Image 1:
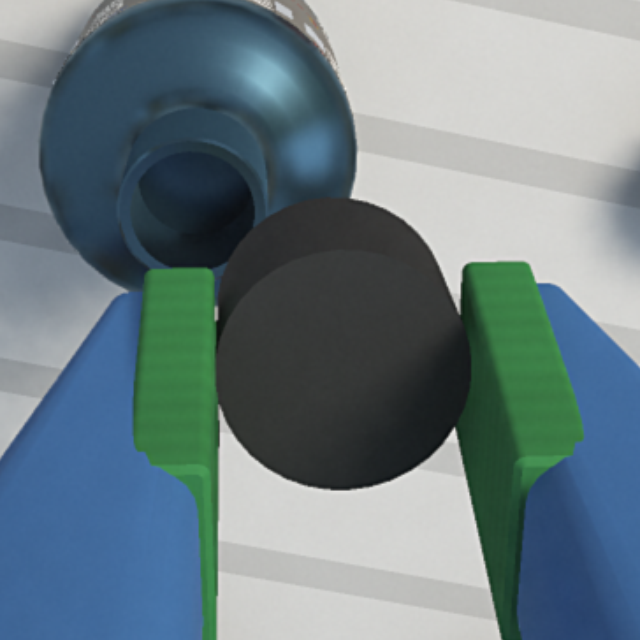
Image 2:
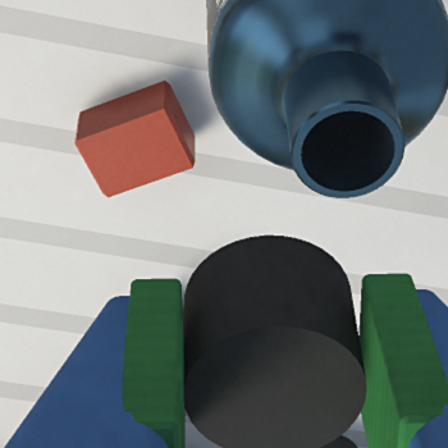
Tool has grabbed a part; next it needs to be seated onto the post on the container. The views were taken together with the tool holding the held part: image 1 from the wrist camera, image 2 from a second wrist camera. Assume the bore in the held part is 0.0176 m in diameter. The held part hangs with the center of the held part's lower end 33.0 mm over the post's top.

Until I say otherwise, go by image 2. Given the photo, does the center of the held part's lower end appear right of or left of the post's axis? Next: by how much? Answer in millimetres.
left, 13 mm
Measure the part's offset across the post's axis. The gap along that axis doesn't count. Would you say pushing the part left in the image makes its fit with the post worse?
Yes
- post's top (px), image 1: (192, 212)
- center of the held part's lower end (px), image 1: (331, 307)
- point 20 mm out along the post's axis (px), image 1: (186, 268)
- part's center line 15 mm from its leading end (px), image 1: (342, 367)
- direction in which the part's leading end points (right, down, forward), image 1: [-0.03, -0.33, 0.94]
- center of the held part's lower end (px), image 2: (267, 300)
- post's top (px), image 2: (347, 152)
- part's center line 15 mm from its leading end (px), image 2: (274, 386)
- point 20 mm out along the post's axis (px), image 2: (364, 234)
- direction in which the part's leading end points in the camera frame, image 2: [-0.03, -0.65, 0.76]
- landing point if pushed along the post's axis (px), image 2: (255, 155)
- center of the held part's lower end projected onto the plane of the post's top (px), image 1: (315, 207)
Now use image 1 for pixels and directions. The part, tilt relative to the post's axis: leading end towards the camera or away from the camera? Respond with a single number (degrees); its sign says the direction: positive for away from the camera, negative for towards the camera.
0.6
